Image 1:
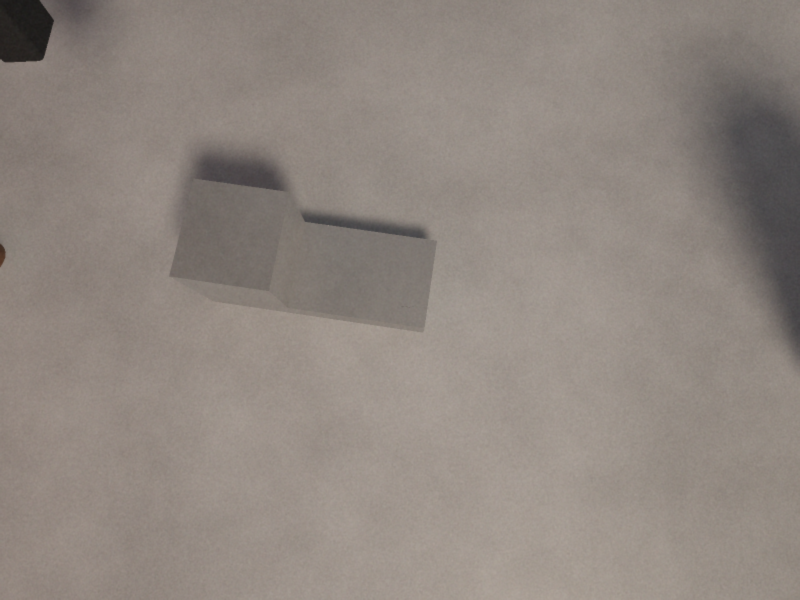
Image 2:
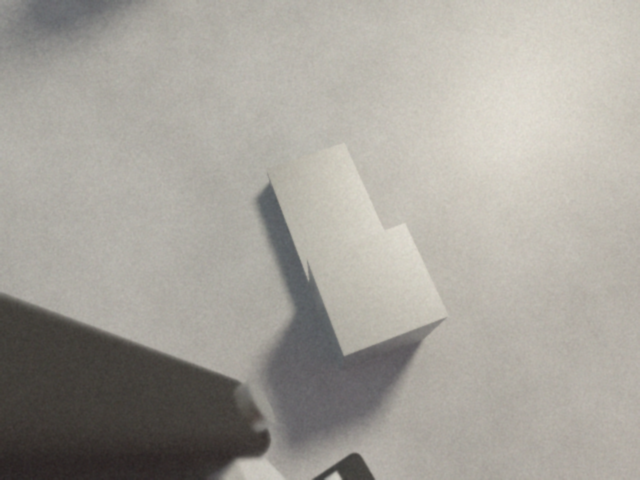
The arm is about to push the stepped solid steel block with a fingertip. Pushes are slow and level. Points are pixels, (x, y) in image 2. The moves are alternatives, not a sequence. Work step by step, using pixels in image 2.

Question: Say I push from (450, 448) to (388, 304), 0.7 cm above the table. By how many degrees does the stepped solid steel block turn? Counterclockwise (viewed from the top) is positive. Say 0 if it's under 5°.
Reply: Center of mass: (355, 271)
Looking along the push, its line passes 0.8 cm right of the center of mass.
Pushing on the right turns it counterclockwise.
Answer: 7

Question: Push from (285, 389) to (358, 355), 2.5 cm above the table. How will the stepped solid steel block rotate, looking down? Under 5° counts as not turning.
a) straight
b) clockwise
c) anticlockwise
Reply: Center of mass: (355, 271)
Looking along the push, its line passes 2.8 cm right of the center of mass.
Pushing on the right turns it counterclockwise.
Answer: c

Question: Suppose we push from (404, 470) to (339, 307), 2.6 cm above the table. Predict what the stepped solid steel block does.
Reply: Center of mass: (355, 271)
Looking along the push, its line passes 1.1 cm left of the center of mass.
Pushing on the left turns it clockwise.
Answer: It slides, and turns clockwise by about 10° (seen from above).

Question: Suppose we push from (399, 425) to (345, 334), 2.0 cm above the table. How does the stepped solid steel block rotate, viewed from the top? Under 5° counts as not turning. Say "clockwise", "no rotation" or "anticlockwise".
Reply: Center of mass: (355, 271)
Looking along the push, its line passes 1.5 cm left of the center of mass.
Pushing on the left turns it clockwise.
Answer: clockwise

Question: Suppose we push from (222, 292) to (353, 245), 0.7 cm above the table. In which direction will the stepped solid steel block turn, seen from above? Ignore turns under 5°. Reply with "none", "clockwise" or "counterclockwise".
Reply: Center of mass: (355, 271)
Looking along the push, its line passes 1.2 cm left of the center of mass.
Pushing on the left turns it clockwise.
Answer: clockwise
